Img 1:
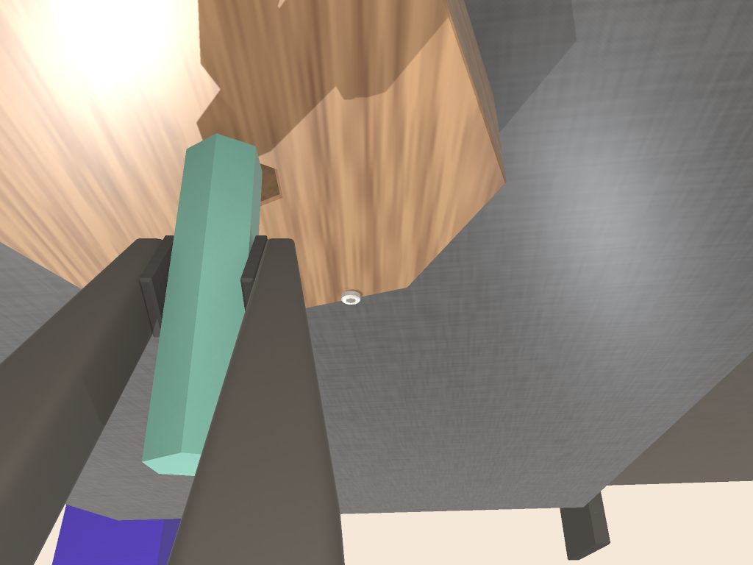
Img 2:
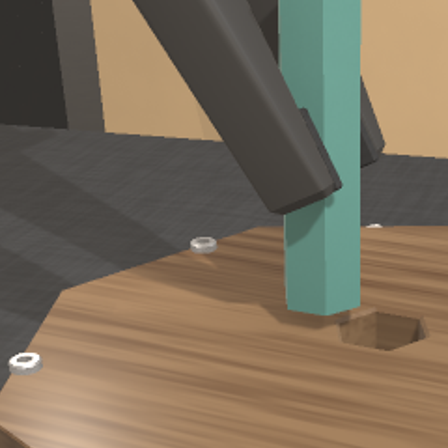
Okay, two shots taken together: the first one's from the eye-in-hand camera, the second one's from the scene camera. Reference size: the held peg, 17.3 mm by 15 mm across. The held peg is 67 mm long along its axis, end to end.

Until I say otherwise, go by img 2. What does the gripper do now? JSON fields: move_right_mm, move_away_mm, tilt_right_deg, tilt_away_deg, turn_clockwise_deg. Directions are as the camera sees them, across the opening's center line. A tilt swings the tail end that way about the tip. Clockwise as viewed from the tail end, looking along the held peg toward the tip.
{"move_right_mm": 12.4, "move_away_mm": -4.9, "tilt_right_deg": -1, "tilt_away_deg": -2, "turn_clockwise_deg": 0}
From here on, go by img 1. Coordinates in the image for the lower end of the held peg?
x=225, y=161
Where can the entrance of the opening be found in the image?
x=241, y=184
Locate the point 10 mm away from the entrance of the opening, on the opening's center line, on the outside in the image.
x=237, y=216
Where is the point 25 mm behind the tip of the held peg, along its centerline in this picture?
x=216, y=255
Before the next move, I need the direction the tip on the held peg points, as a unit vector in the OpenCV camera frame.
[-0.05, -0.86, 0.50]
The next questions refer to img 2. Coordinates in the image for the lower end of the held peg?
x=322, y=300
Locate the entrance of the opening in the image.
x=381, y=328
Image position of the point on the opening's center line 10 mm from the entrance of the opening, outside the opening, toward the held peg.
x=381, y=284
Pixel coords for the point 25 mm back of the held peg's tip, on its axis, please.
x=320, y=184
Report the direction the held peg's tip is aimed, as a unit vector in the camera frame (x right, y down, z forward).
[0.00, 0.90, 0.43]
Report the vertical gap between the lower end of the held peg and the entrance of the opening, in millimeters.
4
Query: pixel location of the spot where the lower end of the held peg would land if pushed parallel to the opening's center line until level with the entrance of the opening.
x=322, y=319
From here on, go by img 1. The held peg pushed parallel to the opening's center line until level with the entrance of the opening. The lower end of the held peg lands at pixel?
x=227, y=146
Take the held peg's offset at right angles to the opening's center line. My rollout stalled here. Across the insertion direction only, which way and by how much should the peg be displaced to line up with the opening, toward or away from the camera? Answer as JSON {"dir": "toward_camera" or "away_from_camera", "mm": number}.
{"dir": "away_from_camera", "mm": 13}
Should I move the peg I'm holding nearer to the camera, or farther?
I should move it farther.
